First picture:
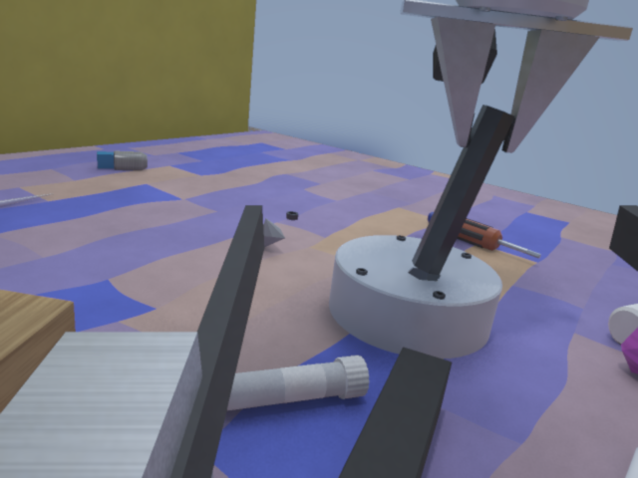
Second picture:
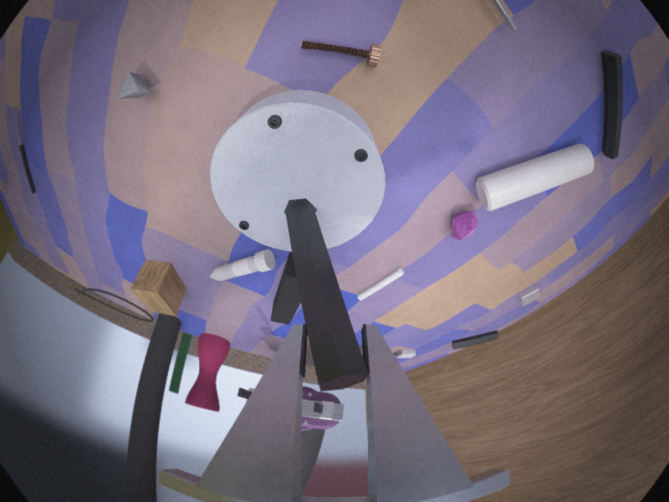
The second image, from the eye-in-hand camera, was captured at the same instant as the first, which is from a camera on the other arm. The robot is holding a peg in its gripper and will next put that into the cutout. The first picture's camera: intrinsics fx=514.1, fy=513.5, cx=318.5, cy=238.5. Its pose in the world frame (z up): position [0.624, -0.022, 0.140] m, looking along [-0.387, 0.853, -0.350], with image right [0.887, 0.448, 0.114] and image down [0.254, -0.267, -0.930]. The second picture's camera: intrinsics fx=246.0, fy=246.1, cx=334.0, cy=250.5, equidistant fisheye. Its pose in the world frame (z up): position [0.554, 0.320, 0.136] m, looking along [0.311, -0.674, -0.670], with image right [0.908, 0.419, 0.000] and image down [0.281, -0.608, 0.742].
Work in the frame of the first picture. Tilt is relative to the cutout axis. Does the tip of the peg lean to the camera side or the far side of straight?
It leans to the camera side, by 7°.
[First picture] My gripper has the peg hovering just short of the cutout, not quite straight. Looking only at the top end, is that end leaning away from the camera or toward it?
Away from the camera.
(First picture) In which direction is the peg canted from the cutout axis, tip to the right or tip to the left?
Left
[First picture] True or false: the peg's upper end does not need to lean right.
true
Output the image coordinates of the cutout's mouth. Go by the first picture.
[424, 273]
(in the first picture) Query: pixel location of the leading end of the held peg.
[425, 267]
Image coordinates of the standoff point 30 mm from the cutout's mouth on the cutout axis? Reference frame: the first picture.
[435, 222]
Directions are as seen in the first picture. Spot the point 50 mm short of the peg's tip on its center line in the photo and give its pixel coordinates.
[464, 182]
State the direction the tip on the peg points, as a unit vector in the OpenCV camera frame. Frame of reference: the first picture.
[-0.35, 0.89, 0.28]
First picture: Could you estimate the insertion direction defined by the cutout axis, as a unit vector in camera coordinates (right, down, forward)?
[-0.11, 0.93, 0.35]
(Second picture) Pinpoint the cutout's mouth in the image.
[300, 211]
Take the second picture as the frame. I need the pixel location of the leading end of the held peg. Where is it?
[299, 213]
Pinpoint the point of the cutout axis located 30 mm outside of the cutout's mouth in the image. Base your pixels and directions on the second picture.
[293, 252]
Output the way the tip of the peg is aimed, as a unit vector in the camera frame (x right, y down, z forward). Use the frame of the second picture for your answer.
[-0.24, -0.68, 0.69]
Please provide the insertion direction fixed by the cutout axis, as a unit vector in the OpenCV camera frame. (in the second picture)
[0.00, -0.74, 0.67]
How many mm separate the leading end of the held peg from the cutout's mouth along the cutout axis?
3 mm
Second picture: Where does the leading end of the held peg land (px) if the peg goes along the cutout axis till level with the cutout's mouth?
[300, 209]
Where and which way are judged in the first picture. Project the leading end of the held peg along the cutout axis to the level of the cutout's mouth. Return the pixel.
[424, 273]
